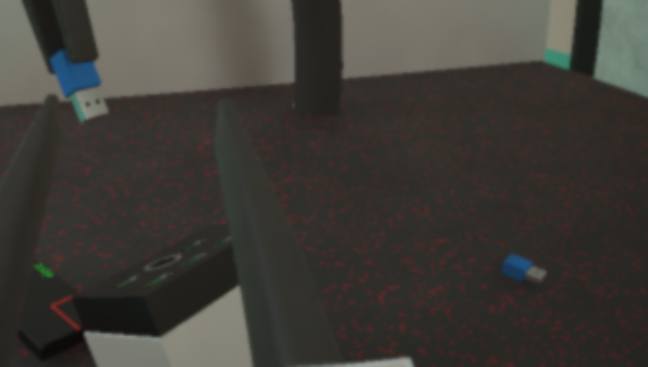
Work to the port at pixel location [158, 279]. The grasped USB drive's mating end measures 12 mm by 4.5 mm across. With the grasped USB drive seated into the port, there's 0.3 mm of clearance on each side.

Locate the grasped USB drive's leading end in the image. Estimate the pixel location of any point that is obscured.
[95, 117]
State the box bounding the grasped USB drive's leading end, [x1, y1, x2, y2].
[80, 112, 109, 123]
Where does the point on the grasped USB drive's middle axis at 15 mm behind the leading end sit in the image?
[81, 84]
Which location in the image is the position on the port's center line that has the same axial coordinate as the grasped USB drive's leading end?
[97, 115]
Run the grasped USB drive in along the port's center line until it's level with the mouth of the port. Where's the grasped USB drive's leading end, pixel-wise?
[154, 276]
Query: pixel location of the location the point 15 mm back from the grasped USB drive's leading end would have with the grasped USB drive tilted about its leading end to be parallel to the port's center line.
[82, 83]
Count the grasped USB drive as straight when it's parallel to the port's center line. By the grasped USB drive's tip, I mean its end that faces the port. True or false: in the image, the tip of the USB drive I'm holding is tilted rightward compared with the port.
True
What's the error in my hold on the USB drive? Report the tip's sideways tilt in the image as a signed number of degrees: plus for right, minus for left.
3°
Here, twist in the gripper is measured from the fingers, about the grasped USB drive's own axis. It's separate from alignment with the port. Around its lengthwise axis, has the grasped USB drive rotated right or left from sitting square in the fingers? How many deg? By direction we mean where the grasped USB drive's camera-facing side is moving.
Hard to tell from this view: probably between 15° left and 17° right. A closer look or another angle would help.
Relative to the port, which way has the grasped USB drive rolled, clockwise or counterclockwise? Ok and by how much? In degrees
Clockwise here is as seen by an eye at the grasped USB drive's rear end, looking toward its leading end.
Can't tell exactly from this view: somewhere between 11° clockwise and 20° counterclockwise. A closer look or another angle would help.
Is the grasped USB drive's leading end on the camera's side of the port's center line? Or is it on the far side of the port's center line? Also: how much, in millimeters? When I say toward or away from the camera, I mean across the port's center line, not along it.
Hard to tell from this view: probably between 3.0 mm to the camera's side and 12.0 mm to the far side. I'd look again from closer, or from another side.
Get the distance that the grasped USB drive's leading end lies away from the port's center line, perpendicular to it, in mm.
7.7
